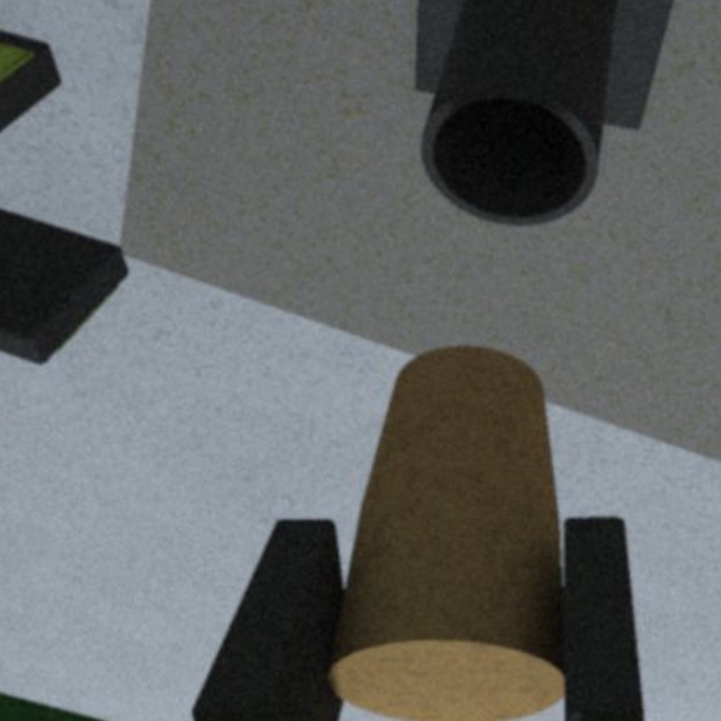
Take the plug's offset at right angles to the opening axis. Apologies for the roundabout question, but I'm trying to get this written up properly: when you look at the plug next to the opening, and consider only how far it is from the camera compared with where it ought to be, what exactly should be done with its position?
Move it closer to the camera
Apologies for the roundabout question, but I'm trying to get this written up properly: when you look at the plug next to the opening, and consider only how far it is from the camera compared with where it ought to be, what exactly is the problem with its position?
It's too far from the camera
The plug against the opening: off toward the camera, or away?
away
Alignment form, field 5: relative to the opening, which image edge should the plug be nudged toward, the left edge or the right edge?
Left edge
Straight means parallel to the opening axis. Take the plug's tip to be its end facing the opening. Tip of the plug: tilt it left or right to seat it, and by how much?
Right by 6°
